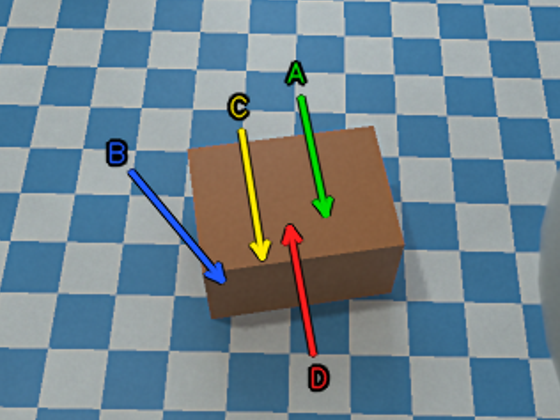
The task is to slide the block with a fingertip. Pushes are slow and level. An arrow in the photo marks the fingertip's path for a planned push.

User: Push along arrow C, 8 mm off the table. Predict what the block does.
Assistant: It slides, and turns counterclockwise by about 45° (seen from above).
